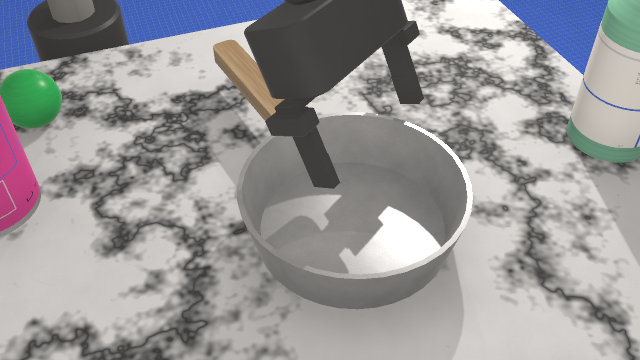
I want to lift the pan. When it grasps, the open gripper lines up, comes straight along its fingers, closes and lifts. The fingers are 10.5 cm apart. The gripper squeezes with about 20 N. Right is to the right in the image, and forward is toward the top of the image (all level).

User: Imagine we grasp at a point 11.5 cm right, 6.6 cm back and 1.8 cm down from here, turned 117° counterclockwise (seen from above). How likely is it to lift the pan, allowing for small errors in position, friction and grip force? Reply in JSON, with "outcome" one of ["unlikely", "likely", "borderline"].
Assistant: {"outcome": "unlikely"}
